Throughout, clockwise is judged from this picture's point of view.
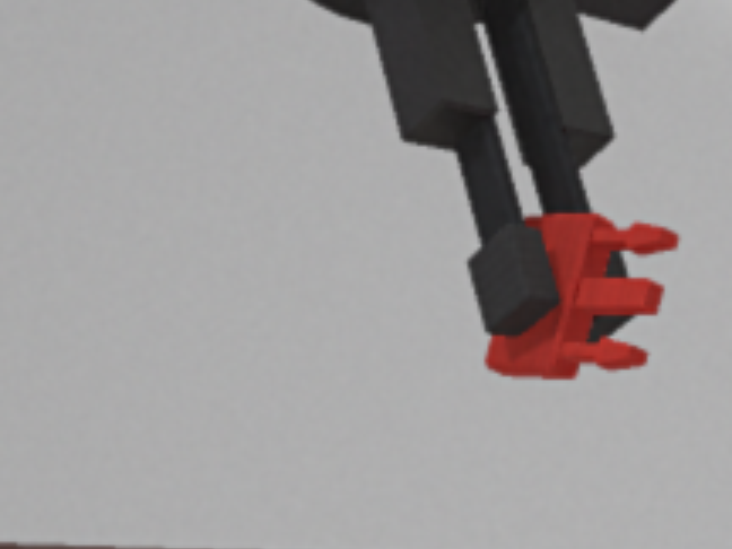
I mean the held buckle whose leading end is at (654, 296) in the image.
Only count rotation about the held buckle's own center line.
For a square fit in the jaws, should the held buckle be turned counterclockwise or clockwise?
counterclockwise
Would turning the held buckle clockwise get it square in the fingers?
no
